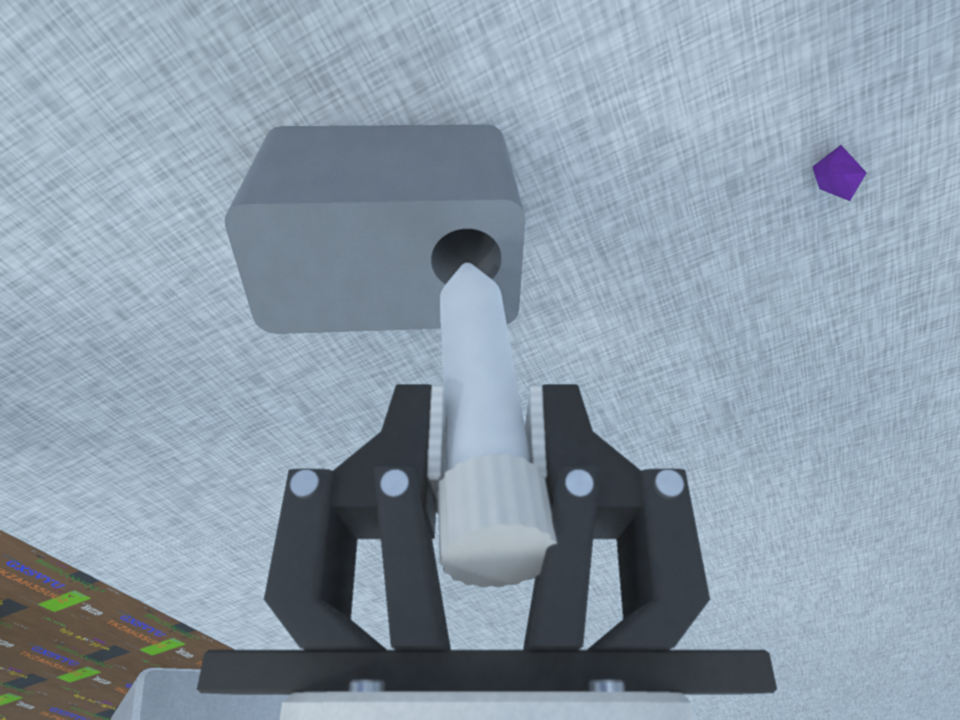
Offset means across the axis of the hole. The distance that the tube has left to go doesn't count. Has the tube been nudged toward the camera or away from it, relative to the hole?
Away from it
